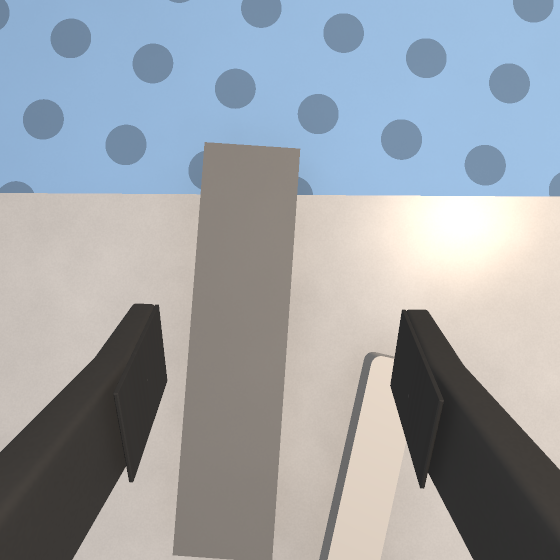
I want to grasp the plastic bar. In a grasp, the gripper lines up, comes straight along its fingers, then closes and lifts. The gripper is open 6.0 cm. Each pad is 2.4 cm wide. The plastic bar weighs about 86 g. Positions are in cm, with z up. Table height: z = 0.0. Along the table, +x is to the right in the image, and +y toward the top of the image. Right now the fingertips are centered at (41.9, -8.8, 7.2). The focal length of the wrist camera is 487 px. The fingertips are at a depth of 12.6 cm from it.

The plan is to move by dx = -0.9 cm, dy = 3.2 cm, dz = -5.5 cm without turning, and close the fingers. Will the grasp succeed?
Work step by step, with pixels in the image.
Open fingertips: (176, 245) and (336, 248)
Their height above the table: 1.7 cm
Way in: clear.
The fingers overlap it by 0.7 cm from their tips.
Width at the pads: 3.6 cm
Once gripped, the pads press on it about 5° from head-on.
Weight: about 86 g
Center of mass: (239, 346)
The pads can hold that.
Answer: Yes
